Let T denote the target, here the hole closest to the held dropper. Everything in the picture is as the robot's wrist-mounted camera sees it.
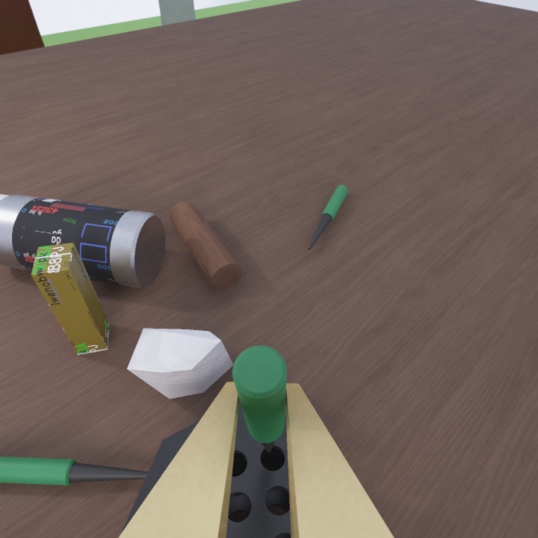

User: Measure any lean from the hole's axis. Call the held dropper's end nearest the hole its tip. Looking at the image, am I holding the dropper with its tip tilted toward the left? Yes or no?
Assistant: No

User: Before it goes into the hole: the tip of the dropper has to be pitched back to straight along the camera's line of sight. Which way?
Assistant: Toward the lens

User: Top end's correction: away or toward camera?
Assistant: away

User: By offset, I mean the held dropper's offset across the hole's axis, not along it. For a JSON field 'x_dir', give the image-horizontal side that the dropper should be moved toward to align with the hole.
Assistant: right

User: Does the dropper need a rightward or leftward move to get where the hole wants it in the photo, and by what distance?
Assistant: Rightward, 1.9 mm

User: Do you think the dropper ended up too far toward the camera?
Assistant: No

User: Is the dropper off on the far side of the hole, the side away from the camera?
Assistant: Yes
